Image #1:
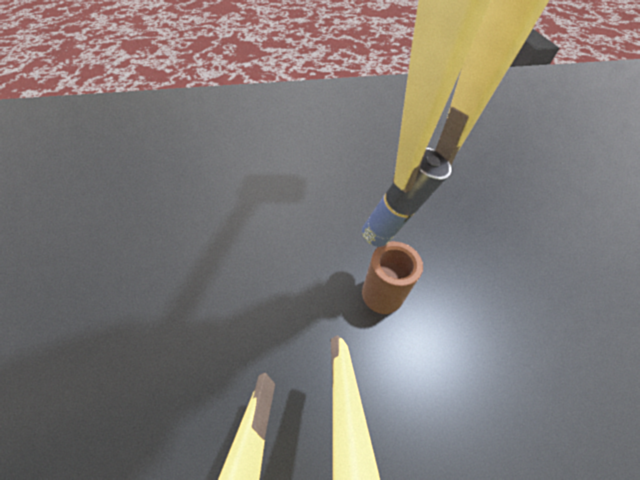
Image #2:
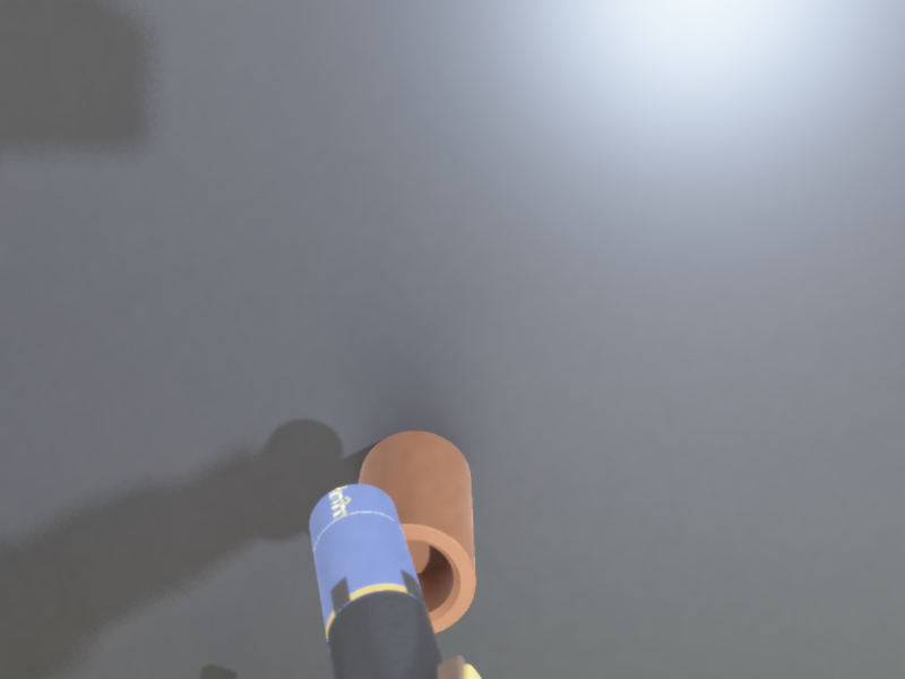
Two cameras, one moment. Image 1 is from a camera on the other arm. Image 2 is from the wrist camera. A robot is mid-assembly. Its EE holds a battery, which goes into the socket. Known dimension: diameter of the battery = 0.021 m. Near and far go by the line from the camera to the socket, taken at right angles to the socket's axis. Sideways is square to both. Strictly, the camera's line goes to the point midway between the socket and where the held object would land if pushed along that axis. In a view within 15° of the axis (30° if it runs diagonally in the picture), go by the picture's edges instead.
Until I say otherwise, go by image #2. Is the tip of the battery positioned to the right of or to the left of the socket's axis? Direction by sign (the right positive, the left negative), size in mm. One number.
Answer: -15.3
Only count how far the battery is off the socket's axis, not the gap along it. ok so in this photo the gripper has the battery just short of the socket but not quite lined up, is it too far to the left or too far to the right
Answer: too far to the left
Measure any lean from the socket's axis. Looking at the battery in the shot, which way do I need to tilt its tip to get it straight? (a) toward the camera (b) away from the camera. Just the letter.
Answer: b
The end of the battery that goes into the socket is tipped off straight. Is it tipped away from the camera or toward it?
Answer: toward
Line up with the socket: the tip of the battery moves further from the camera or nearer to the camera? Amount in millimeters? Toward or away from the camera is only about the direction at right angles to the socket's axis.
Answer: further, 18.9 mm
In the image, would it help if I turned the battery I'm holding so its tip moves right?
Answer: Yes
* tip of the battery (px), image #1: [375, 234]
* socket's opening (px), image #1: [397, 262]
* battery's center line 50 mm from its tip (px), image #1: [412, 188]
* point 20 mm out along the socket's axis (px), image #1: [404, 245]
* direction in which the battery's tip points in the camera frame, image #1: [-0.24, 0.49, 0.84]
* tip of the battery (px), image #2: [353, 520]
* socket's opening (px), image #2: [408, 583]
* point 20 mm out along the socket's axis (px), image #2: [404, 636]
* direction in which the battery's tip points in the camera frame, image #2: [-0.24, -0.40, 0.88]
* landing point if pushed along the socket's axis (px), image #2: [354, 511]
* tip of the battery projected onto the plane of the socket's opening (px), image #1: [374, 237]
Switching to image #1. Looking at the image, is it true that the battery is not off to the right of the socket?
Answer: Yes
